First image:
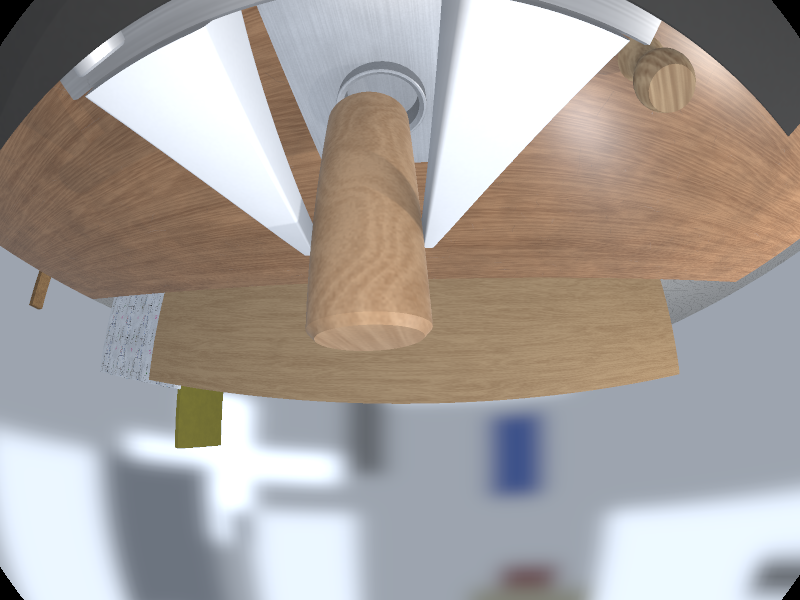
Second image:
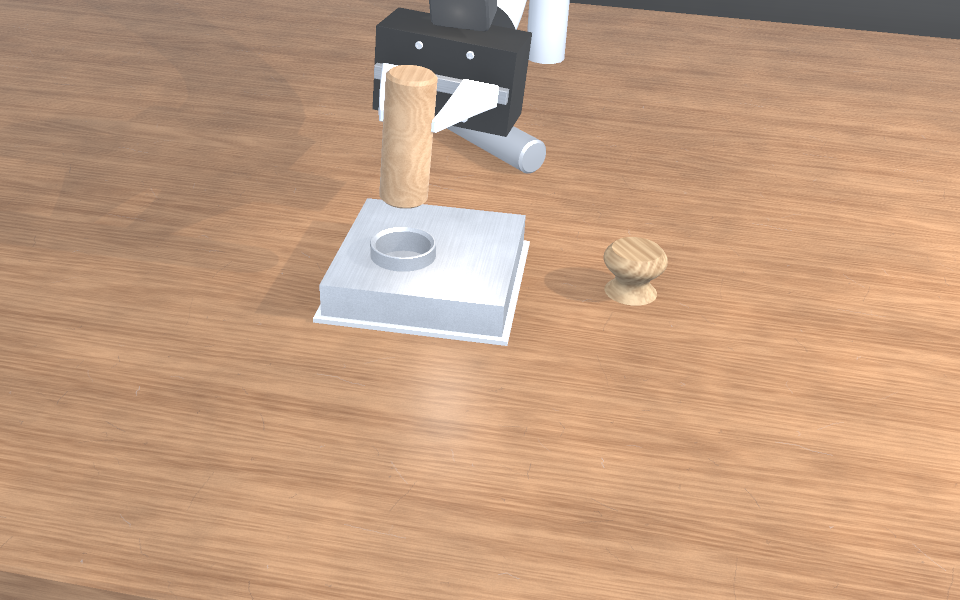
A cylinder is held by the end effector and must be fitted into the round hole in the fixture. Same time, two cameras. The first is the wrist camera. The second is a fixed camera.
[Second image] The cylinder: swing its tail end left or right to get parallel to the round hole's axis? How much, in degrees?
Left, 3°
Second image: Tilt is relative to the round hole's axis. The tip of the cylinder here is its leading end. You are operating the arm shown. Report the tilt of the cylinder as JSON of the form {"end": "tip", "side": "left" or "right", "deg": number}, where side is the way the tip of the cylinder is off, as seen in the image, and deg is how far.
{"end": "tip", "side": "left", "deg": 3}
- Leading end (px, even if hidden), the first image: (368, 122)
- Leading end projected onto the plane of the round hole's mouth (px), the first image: (372, 91)
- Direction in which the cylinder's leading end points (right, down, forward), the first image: [-0.06, -0.94, 0.33]
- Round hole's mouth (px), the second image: (403, 241)
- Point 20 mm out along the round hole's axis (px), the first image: (378, 133)
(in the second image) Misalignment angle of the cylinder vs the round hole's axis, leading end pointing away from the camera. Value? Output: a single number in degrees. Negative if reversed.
1
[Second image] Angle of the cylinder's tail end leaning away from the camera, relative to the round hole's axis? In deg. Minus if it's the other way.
-1
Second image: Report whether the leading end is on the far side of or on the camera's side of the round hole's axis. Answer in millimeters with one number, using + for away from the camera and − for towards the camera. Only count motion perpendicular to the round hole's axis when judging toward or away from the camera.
10.0
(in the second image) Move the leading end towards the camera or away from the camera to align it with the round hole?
Towards
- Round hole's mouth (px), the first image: (380, 108)
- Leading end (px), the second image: (403, 198)
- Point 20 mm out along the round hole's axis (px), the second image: (403, 213)
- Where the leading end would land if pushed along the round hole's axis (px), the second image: (403, 234)
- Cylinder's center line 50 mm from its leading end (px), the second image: (408, 123)
